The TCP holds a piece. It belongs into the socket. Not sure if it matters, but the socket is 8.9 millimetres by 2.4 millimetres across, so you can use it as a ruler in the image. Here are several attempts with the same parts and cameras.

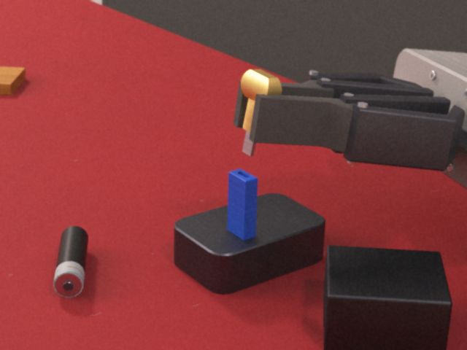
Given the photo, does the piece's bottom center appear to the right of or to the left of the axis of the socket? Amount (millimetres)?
1.6 mm right
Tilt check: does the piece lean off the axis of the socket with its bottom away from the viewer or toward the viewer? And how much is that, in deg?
2° toward
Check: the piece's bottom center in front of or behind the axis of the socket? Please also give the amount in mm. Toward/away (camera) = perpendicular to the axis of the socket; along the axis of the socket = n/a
2.0 mm in front
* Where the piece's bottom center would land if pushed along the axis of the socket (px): (246, 176)

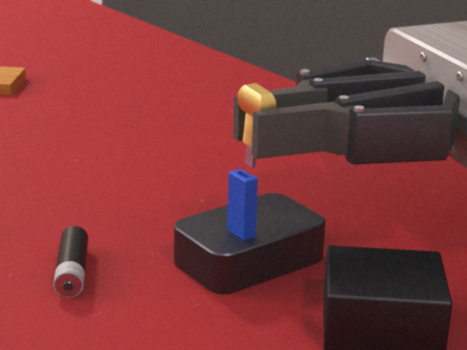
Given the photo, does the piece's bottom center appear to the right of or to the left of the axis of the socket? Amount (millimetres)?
2.9 mm right
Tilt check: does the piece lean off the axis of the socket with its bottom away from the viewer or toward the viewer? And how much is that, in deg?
5° away
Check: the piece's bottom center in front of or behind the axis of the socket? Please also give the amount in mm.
4.2 mm behind
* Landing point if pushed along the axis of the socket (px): (249, 171)

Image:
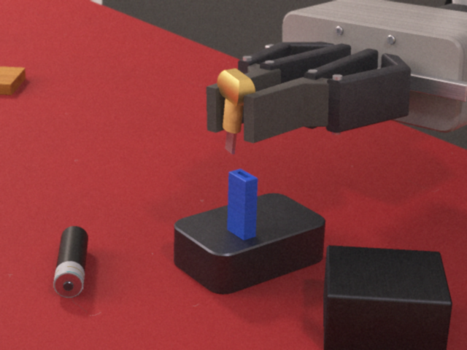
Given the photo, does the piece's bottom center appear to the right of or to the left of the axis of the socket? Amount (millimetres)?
7.0 mm left
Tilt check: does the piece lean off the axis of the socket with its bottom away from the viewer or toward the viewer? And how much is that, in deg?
6° away
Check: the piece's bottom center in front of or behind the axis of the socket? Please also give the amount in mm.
0.8 mm behind
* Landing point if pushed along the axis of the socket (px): (228, 173)

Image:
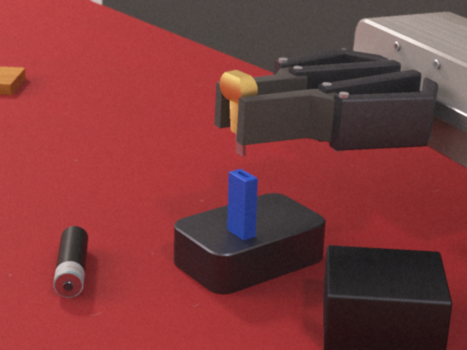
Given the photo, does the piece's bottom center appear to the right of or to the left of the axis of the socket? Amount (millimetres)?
1.5 mm left
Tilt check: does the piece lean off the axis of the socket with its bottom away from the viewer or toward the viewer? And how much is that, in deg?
1° toward
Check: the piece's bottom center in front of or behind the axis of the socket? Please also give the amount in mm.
1.3 mm behind
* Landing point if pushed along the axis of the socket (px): (240, 173)

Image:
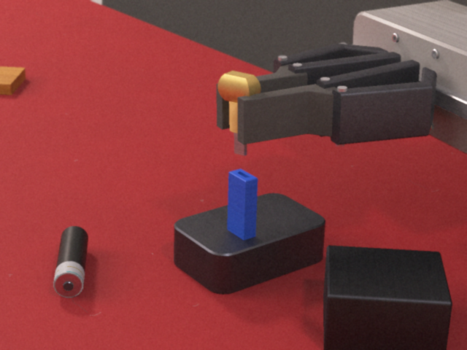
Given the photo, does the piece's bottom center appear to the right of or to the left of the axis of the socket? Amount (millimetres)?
1.8 mm left
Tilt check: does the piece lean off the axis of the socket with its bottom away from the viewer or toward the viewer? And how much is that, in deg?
0°
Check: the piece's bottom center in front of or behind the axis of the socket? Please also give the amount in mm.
3.7 mm behind
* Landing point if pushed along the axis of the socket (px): (239, 171)

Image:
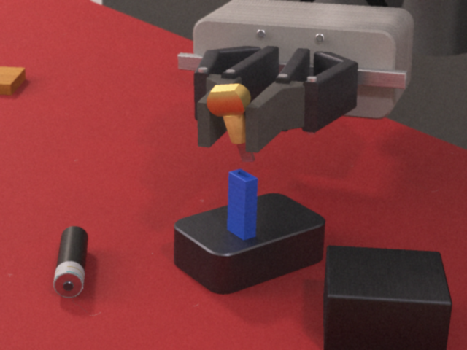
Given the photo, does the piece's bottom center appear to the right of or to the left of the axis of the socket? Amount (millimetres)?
2.3 mm right
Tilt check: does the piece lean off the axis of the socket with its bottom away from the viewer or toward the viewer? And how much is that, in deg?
7° away
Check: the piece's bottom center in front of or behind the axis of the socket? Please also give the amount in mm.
2.3 mm in front
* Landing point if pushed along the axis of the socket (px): (247, 176)
